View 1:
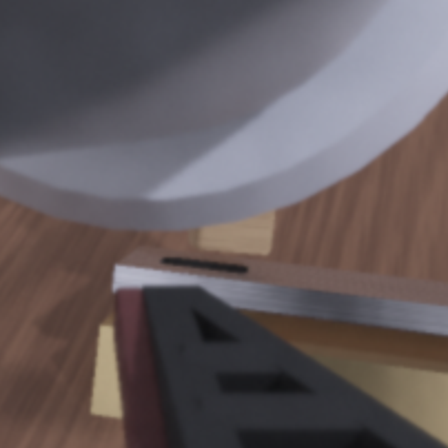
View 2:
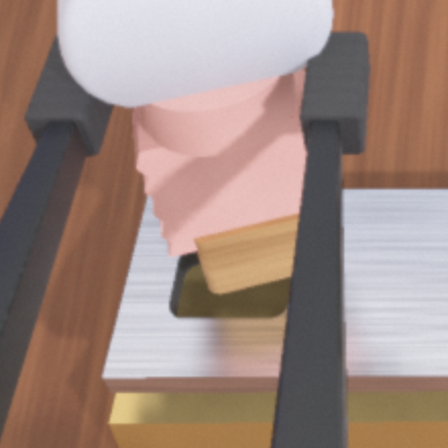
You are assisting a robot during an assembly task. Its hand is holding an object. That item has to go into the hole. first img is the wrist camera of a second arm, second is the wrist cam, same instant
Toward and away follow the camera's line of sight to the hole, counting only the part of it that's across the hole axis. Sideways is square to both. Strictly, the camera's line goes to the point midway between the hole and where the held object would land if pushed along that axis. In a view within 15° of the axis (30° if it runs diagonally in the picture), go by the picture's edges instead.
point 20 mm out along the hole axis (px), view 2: (214, 219)
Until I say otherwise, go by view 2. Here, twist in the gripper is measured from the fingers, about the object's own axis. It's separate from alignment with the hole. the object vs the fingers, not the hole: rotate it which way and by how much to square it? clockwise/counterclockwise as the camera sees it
clockwise, 16°
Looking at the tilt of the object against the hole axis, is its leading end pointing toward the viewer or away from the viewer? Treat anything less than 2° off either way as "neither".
neither
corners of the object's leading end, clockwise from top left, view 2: (205, 241), (303, 217), (314, 270), (212, 296)
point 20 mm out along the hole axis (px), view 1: (213, 183)
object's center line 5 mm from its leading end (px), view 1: (230, 228)
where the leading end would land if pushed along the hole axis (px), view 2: (262, 268)
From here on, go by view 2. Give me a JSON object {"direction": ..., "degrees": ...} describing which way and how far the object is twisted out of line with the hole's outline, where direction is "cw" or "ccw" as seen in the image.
{"direction": "ccw", "degrees": 16}
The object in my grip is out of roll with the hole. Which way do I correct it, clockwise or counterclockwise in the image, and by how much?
Clockwise, by 16°.
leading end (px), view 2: (259, 255)
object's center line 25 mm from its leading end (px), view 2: (239, 172)
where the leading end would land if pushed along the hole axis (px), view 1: (226, 265)
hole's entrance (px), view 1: (204, 264)
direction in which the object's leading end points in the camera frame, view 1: [-0.08, 0.99, 0.14]
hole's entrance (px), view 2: (232, 281)
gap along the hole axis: 4.3 mm
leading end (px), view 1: (228, 248)
